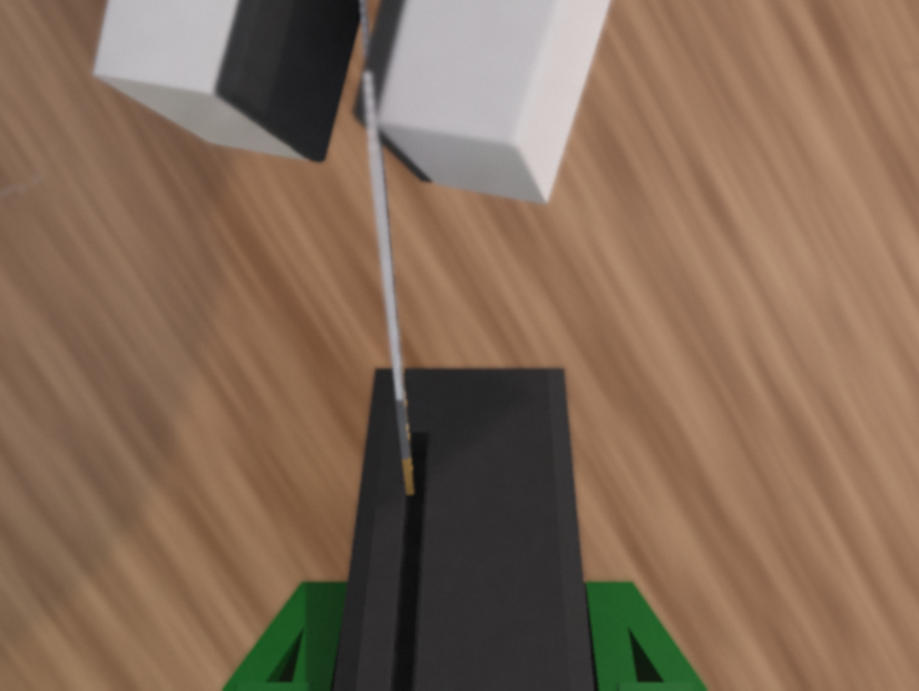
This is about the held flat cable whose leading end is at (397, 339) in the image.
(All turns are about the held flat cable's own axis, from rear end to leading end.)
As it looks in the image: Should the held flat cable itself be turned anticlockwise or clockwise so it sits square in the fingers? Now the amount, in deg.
clockwise, 24.7°
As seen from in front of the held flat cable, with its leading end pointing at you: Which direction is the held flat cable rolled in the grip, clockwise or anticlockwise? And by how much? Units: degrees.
clockwise, 24.7°
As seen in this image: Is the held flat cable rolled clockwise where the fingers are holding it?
no
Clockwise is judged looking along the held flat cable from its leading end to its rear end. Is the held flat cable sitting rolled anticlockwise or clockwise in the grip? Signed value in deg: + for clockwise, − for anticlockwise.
24.7
